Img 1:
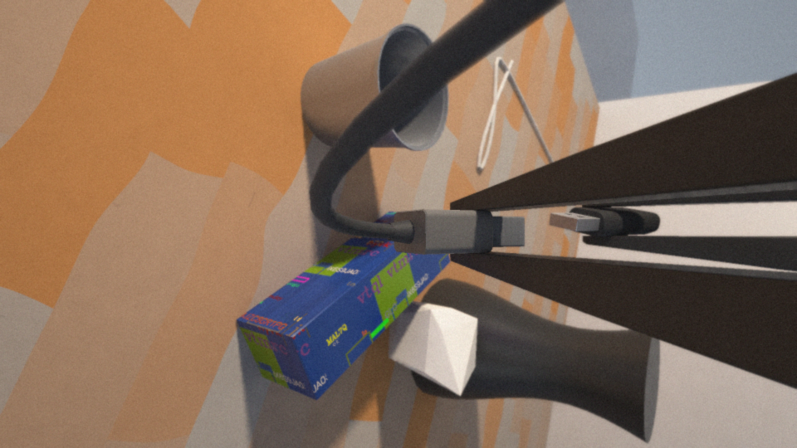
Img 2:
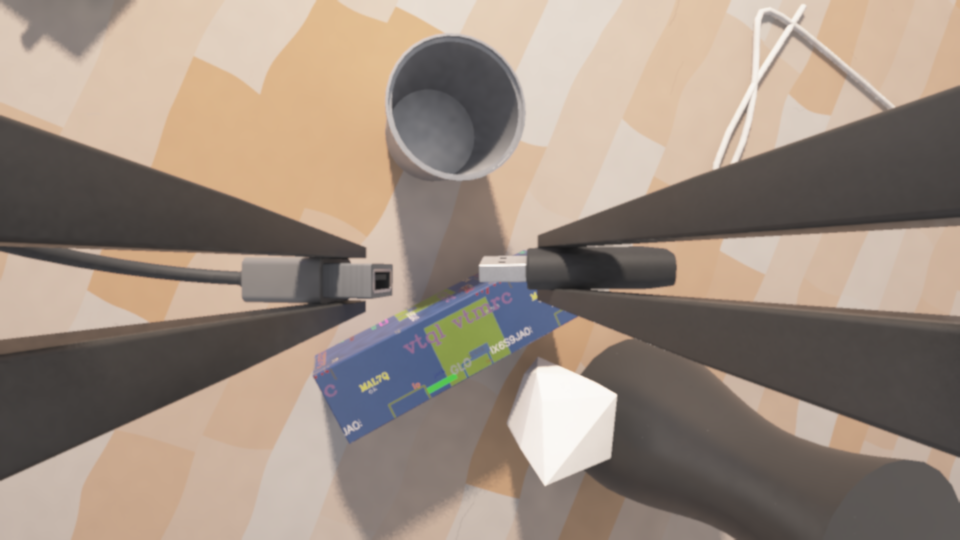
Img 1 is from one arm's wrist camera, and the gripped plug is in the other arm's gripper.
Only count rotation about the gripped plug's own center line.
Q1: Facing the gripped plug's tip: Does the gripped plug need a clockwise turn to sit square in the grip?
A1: No
